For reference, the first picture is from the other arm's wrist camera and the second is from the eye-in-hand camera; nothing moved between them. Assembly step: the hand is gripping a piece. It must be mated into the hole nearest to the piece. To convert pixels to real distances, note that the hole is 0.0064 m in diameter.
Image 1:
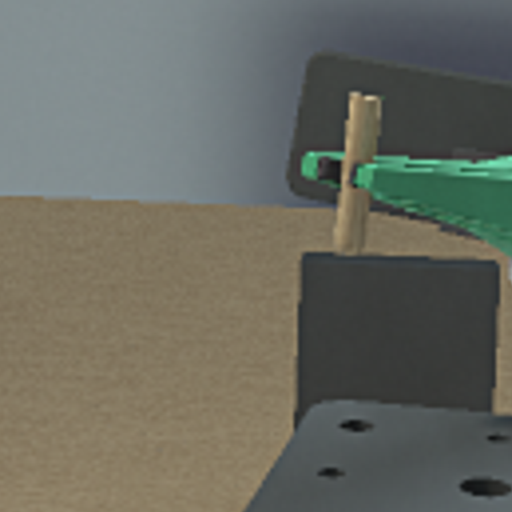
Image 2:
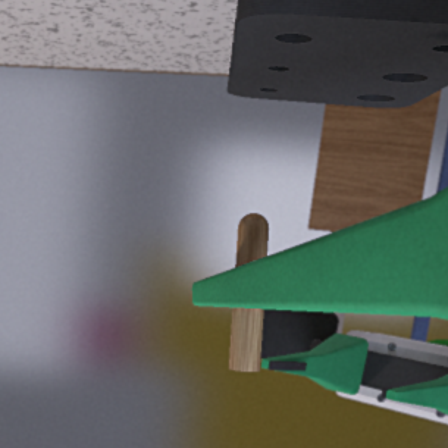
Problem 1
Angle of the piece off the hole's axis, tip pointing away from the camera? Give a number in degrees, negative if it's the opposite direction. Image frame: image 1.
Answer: -4.8

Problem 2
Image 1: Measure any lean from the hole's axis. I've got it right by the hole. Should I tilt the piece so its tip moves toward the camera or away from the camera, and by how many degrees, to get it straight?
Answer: Tip away from the camera, 4.8°

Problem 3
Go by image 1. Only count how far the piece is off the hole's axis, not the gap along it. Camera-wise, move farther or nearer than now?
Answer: Nearer

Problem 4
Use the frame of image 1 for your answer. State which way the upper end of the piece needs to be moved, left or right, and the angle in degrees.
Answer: Left, 4.2 degrees

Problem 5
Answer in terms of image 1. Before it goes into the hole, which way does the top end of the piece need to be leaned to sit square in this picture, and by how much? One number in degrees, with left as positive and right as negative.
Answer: 4.2°
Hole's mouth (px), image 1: (356, 425)
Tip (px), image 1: (348, 255)
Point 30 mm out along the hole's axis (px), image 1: (363, 263)
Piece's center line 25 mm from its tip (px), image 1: (364, 118)
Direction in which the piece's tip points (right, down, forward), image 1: [-0.11, 0.99, 0.01]
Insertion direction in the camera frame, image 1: [-0.04, 0.99, 0.10]
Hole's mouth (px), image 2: (293, 38)
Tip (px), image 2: (254, 213)
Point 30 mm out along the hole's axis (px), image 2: (270, 209)
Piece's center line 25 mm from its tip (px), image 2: (245, 348)
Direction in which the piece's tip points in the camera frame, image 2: [0.05, -0.99, -0.09]
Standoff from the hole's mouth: 30.9 mm
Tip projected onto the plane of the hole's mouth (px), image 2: (277, 34)
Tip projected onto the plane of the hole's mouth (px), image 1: (342, 421)

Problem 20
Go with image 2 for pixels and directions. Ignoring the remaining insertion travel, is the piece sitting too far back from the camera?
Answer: No.

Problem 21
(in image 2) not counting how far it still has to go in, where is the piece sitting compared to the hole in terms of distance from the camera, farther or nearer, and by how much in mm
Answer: nearer, 1.9 mm
